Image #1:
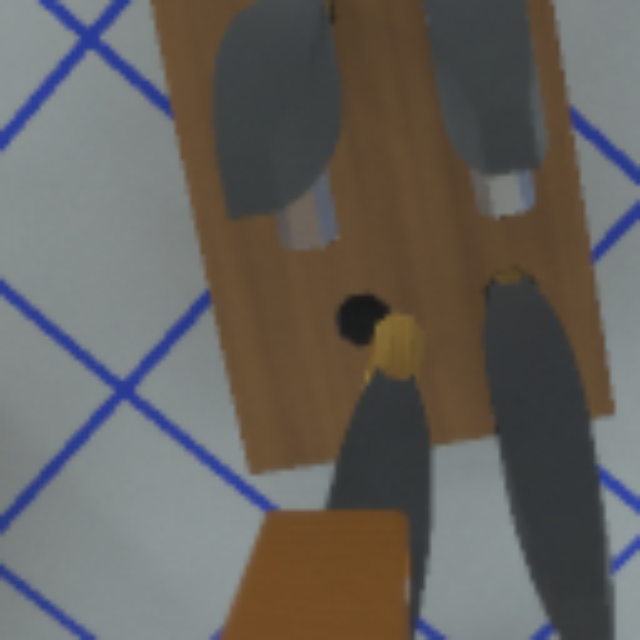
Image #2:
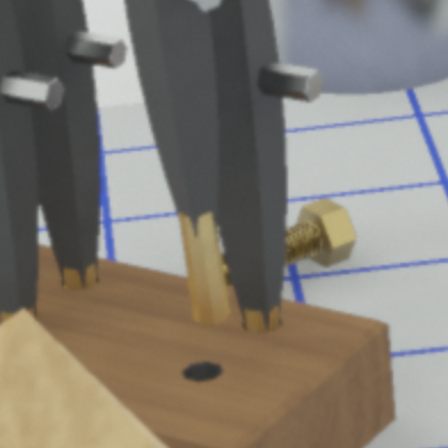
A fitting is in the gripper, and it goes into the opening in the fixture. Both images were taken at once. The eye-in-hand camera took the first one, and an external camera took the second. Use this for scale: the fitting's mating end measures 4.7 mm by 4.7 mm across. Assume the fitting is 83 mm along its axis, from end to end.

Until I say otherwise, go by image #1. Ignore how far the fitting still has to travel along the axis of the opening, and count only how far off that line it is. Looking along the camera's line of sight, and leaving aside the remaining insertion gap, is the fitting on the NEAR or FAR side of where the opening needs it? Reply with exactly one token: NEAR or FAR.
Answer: NEAR

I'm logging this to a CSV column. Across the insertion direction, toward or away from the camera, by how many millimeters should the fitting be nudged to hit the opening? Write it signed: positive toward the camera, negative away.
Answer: -1

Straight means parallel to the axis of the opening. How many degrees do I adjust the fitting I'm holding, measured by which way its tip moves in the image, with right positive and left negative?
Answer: -3.3°

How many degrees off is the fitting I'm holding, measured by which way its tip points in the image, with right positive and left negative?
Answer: 3.3°
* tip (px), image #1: (398, 336)
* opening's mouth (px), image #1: (363, 320)
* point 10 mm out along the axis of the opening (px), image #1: (362, 353)
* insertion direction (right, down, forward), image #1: [-0.06, -0.18, 0.98]
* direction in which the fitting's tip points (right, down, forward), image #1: [0.00, -0.18, 0.98]
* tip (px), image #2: (211, 316)
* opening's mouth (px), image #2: (202, 371)
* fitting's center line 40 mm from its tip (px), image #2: (173, 59)
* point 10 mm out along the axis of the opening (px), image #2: (195, 308)
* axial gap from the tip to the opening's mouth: 7 mm
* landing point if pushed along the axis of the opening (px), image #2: (216, 360)
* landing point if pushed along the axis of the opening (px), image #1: (397, 313)
